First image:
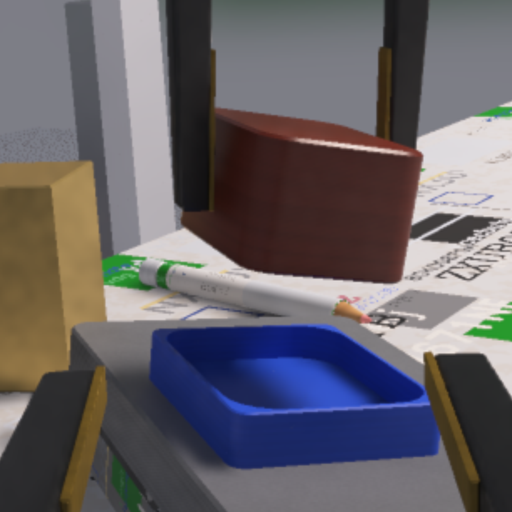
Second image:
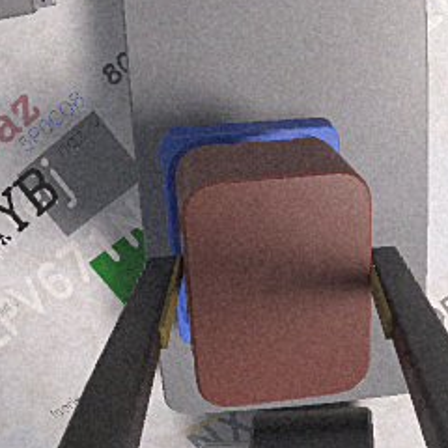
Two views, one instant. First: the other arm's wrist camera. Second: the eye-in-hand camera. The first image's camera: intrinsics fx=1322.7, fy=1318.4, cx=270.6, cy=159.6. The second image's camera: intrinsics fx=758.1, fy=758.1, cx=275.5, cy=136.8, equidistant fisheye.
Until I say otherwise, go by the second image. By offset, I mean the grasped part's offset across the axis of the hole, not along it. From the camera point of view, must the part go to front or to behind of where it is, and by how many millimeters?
To behind, 7.7 mm
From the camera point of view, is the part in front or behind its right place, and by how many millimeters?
In front, 7.7 mm
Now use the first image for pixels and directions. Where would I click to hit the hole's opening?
(289, 362)
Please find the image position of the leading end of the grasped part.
(285, 252)
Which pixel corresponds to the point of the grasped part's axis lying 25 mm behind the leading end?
(304, 142)
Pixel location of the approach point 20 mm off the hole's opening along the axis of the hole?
(296, 274)
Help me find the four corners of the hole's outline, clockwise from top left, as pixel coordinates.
(155, 329), (328, 324), (441, 400), (239, 411)
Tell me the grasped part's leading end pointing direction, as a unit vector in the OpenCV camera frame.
[-0.16, 0.98, 0.11]
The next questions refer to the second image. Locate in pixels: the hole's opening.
(256, 241)
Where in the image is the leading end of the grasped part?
(261, 246)
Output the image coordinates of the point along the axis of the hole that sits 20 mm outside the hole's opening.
(260, 271)
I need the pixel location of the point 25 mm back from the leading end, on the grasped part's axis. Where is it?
(279, 290)
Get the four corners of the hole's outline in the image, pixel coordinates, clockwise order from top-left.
(164, 142), (334, 130), (339, 328), (184, 341)
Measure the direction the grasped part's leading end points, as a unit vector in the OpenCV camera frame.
[-0.17, -0.23, 0.96]
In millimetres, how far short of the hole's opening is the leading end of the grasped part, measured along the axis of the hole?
23.1 mm
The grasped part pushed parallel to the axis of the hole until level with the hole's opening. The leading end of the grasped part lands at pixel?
(256, 213)
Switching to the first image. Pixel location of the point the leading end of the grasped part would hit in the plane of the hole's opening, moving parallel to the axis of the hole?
(278, 352)
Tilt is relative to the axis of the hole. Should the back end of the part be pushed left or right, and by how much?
Left, 5°
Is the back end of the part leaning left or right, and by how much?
Right, 5°
